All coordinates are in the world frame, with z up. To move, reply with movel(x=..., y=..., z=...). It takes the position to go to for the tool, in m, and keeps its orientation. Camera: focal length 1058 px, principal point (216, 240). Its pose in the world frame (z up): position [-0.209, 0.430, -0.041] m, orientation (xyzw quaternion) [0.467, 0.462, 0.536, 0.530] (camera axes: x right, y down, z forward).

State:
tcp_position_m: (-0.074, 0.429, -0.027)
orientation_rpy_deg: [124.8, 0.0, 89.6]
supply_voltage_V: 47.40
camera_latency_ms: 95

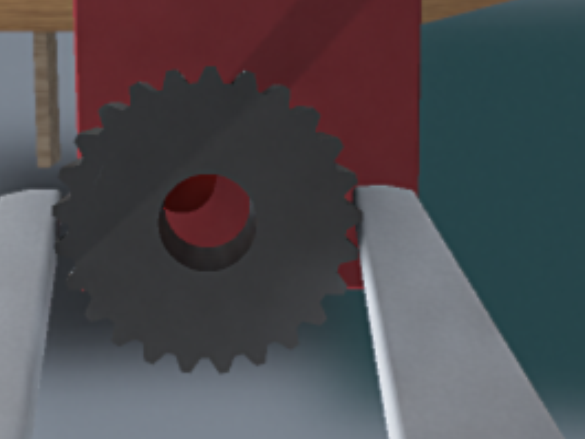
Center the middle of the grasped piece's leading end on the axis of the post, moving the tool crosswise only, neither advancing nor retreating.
movel(x=-0.074, y=0.424, z=-0.028)

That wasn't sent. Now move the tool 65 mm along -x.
movel(x=-0.139, y=0.429, z=-0.027)

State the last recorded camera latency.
95 ms
